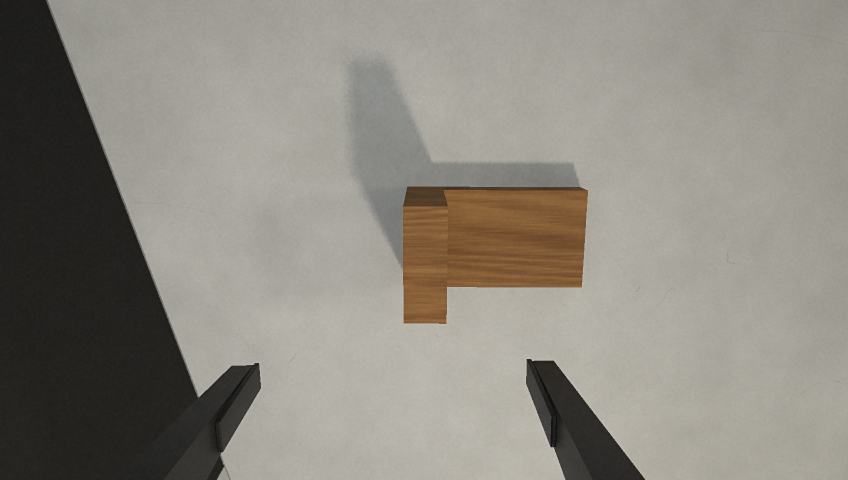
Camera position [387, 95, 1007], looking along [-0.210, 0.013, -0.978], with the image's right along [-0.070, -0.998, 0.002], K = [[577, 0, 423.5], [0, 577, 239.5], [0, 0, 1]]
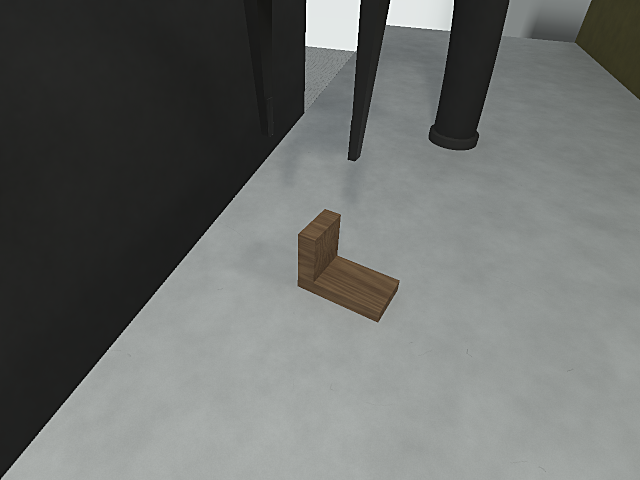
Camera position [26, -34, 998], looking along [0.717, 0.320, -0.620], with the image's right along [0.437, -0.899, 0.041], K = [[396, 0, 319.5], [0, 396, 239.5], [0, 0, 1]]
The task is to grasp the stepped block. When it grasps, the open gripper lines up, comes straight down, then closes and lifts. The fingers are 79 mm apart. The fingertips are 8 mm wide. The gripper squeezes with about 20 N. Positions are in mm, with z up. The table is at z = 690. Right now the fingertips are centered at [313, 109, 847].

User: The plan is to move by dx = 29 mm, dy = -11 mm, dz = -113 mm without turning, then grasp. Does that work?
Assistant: Yes.

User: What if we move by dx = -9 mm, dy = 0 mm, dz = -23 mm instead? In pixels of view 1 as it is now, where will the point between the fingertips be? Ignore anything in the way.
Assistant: [398, 368]

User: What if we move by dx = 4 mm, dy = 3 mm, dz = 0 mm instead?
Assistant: [381, 361]

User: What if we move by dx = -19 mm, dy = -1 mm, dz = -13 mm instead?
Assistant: [402, 408]

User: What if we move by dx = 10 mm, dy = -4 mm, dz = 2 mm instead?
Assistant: [404, 342]

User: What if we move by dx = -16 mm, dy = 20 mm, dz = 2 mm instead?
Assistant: [331, 429]

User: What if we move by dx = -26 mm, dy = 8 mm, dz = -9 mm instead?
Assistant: [376, 437]
